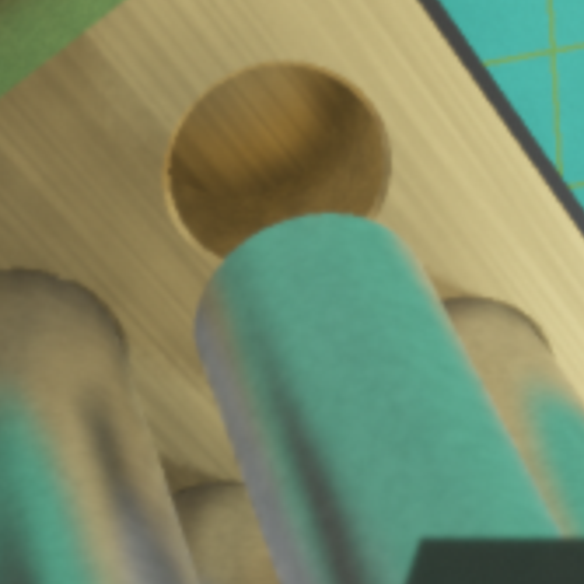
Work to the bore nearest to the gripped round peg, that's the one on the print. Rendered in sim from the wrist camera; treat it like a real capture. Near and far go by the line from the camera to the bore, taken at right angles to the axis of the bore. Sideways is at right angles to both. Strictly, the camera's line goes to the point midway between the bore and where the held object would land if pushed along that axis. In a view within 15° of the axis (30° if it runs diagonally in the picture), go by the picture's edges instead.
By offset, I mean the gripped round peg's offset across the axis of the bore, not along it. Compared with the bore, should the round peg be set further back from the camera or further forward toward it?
Further forward
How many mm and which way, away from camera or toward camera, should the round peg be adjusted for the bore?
1.2 mm toward the camera.
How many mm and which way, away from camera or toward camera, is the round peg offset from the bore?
1.2 mm away from the camera.
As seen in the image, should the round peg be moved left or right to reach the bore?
Right
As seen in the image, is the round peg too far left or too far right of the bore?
Too far left
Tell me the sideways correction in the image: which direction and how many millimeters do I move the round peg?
Right, 3.0 mm
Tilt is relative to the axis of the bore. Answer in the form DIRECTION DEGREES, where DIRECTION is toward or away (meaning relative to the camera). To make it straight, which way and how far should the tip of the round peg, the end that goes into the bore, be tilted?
away 9
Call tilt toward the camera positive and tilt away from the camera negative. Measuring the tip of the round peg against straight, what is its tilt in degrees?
+9°
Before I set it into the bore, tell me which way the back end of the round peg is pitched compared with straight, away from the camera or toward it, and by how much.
Away from the camera by 9°
